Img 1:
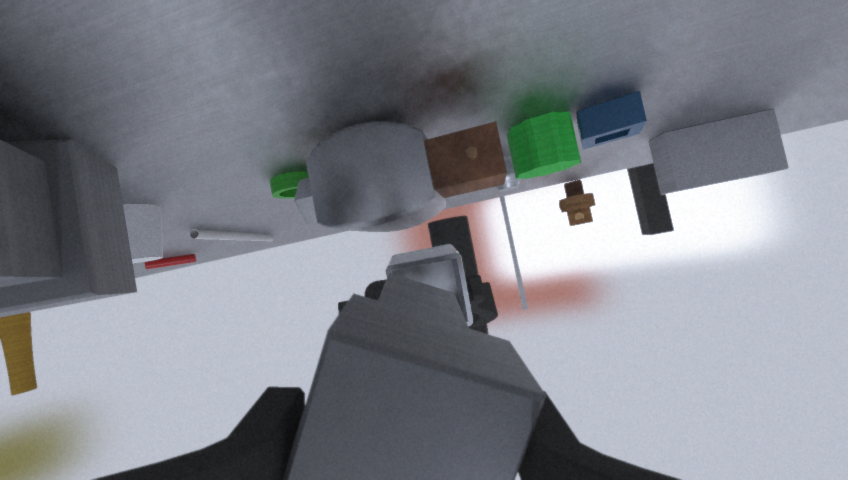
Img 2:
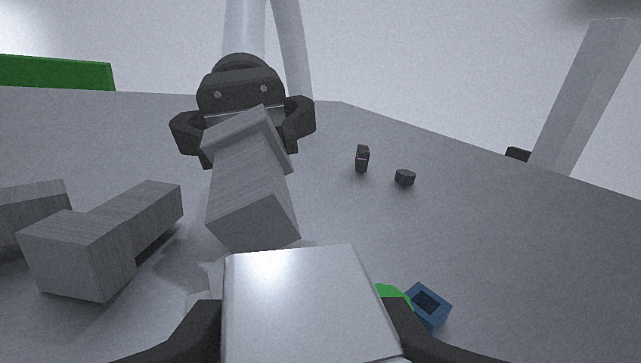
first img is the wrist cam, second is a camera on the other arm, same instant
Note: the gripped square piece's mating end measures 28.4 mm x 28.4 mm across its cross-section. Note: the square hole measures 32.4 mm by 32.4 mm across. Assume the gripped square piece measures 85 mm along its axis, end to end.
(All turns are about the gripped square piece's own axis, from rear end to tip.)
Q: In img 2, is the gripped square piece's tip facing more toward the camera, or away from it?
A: toward

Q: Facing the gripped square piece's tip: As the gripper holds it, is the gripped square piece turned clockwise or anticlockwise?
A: anticlockwise

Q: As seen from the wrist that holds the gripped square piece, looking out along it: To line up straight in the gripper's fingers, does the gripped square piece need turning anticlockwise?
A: yes
